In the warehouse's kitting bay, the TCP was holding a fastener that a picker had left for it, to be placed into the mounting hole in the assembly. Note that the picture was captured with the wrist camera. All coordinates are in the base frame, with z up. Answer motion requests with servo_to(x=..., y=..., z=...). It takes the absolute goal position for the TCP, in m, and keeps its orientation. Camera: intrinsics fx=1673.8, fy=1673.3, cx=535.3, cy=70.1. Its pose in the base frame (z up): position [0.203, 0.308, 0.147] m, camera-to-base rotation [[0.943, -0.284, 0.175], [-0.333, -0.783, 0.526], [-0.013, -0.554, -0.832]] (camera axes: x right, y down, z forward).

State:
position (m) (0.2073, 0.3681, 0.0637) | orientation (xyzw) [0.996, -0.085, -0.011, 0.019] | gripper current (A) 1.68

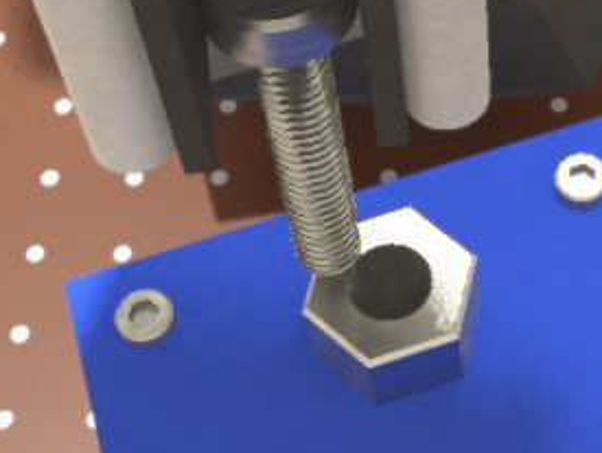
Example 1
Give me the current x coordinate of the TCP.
0.2073 m
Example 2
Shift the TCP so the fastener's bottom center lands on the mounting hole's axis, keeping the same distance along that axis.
servo_to(x=0.2108, y=0.3641, z=0.0637)
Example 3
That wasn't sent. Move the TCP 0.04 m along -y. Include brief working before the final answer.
Now at (0.2073, 0.3681, 0.0637)
Move by (0.0000, -0.0400, 0.0000)
x: 0.2073 + 0.0000 = 0.2073
y: 0.3681 - 0.0400 = 0.3281
z: 0.0637 + 0.0000 = 0.0637
Answer: servo_to(x=0.2073, y=0.3281, z=0.0637)
